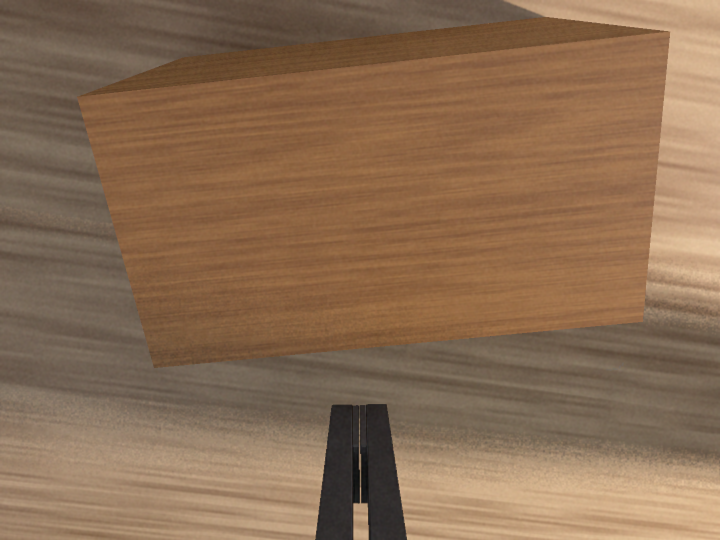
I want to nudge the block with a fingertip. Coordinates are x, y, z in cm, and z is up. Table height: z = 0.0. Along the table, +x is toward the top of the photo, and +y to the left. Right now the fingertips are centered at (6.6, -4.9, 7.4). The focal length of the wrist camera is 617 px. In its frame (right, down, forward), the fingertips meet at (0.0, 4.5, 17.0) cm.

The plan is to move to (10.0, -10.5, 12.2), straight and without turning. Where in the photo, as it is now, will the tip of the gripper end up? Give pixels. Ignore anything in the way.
(670, 448)

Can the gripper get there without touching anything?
Yes.

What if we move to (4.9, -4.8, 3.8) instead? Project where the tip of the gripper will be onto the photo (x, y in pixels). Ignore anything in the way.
(355, 403)

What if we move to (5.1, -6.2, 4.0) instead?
(397, 403)

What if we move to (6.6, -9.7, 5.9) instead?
(520, 399)

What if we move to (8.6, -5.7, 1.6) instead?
(382, 277)
